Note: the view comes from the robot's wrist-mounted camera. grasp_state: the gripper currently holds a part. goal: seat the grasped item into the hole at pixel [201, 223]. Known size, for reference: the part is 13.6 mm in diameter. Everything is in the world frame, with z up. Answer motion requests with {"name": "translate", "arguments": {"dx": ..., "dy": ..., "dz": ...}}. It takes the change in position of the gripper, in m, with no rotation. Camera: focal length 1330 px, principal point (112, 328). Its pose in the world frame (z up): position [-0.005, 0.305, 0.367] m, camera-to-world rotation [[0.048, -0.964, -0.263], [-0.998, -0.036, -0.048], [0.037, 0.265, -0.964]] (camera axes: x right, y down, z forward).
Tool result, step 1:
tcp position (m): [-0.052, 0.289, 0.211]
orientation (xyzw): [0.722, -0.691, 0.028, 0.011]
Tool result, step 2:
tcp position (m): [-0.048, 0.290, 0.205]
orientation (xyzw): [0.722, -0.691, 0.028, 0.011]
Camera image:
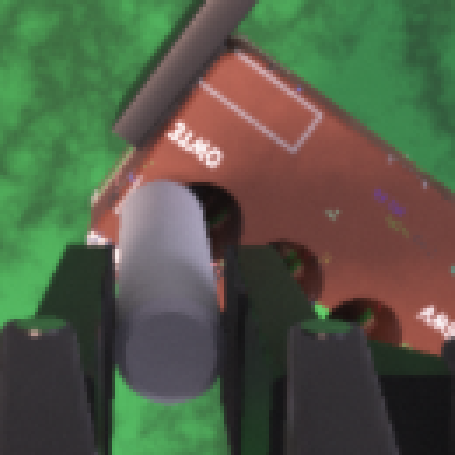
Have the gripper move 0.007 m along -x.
{"name": "translate", "arguments": {"dx": -0.007, "dy": 0.000, "dz": 0.000}}

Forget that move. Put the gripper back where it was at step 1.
{"name": "translate", "arguments": {"dx": -0.004, "dy": -0.001, "dz": 0.006}}

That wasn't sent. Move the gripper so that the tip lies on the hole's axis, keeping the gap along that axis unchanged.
{"name": "translate", "arguments": {"dx": -0.001, "dy": -0.007, "dz": 0.000}}
